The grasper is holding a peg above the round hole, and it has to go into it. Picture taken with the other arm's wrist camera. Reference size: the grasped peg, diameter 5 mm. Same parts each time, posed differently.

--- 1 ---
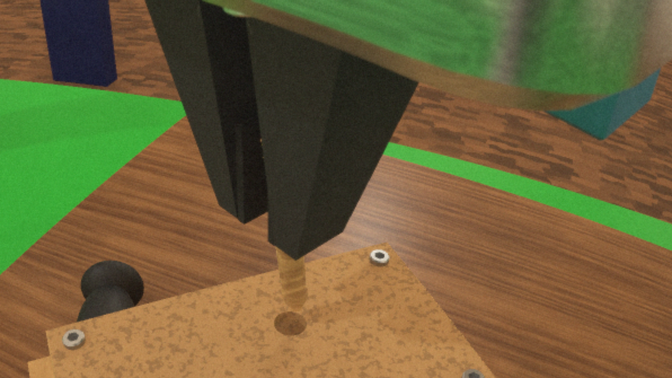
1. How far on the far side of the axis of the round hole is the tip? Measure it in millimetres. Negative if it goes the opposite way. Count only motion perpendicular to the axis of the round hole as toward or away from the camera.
1.2
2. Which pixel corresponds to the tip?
[296, 307]
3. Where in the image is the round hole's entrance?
[290, 323]
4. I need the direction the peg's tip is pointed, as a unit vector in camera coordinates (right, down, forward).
[0.13, 0.71, 0.69]

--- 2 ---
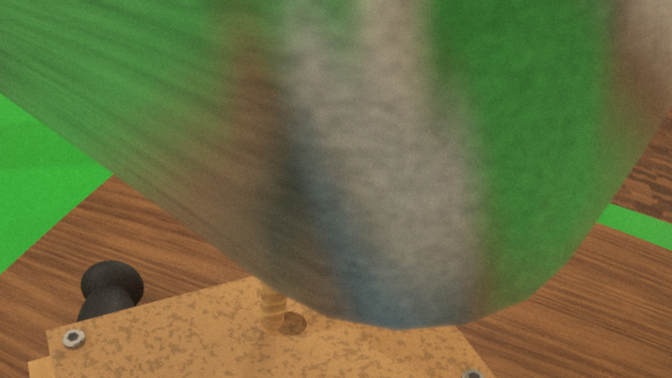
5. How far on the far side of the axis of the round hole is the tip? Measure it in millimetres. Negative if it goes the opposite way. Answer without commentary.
-2.2
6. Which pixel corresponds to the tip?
[269, 329]
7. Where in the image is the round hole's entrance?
[290, 323]
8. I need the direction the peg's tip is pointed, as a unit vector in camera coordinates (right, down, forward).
[-0.07, 0.72, 0.69]

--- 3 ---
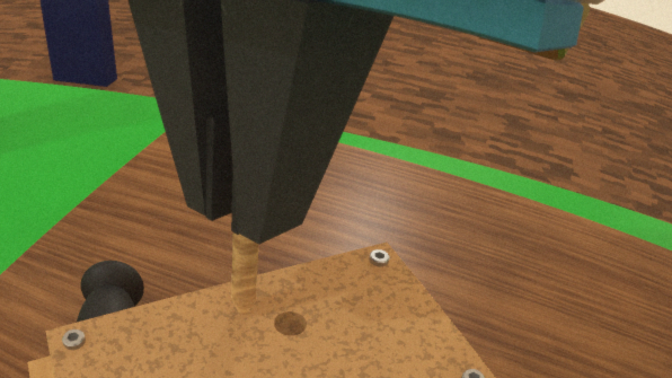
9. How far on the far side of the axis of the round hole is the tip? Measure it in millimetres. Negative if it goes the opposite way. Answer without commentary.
3.0
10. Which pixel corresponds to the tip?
[243, 309]
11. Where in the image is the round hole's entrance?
[290, 323]
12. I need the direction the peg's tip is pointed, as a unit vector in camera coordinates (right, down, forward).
[-0.04, 0.81, 0.59]

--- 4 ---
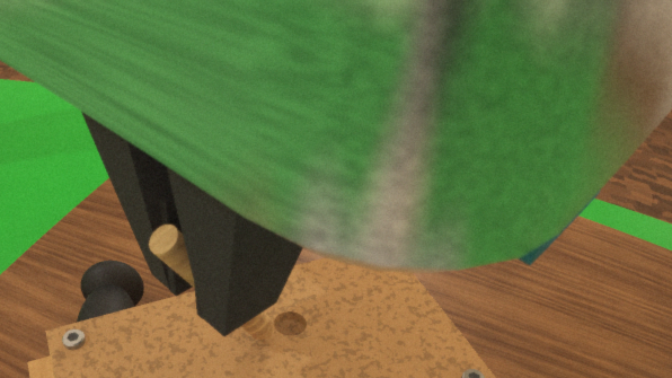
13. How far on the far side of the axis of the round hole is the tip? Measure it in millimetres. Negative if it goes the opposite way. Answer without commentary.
-3.6
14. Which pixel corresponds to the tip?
[267, 332]
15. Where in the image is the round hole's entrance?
[290, 323]
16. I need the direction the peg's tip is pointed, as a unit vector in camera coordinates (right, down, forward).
[0.42, 0.39, 0.82]

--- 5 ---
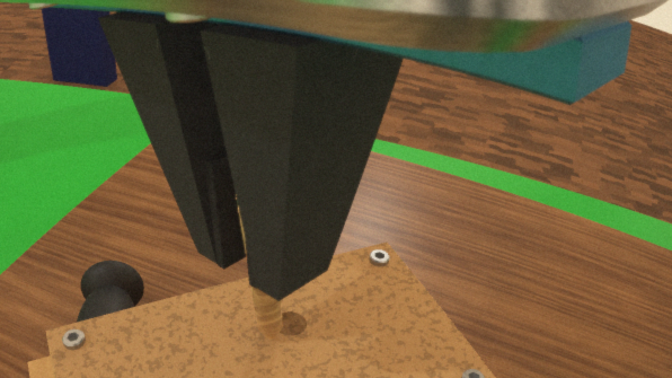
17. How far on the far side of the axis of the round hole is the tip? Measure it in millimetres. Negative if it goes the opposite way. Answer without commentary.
-3.4
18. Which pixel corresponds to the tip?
[271, 334]
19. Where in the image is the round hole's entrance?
[290, 323]
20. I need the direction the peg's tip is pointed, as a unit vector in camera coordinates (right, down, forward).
[0.11, 0.64, 0.76]

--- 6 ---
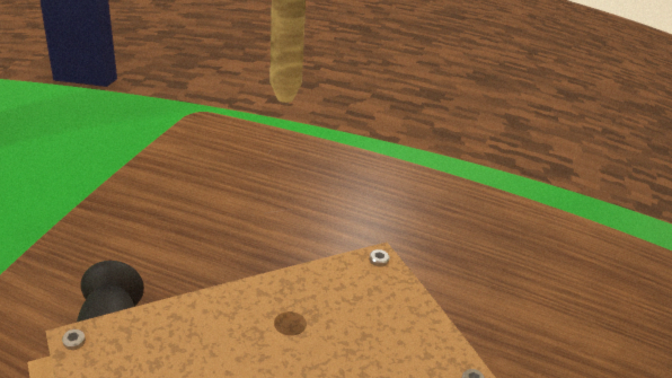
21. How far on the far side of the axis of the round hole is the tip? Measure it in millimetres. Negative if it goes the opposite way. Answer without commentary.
4.7
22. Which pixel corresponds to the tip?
[285, 99]
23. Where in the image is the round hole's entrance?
[290, 323]
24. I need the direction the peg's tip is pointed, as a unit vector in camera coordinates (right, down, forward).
[0.00, 0.70, 0.71]

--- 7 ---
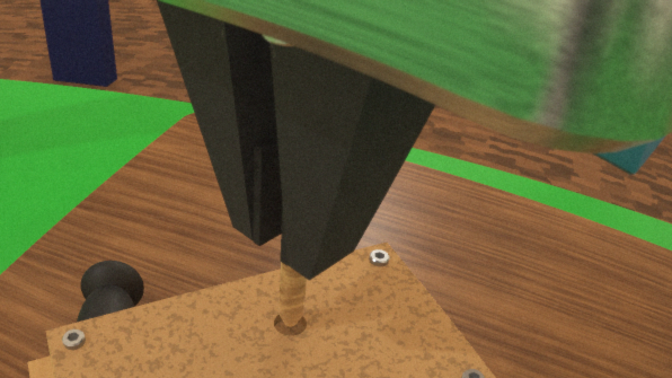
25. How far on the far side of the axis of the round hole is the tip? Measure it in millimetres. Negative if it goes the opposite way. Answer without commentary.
0.0
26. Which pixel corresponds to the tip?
[290, 322]
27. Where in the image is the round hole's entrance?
[290, 323]
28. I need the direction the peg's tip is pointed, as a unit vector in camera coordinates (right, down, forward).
[0.00, 0.70, 0.71]
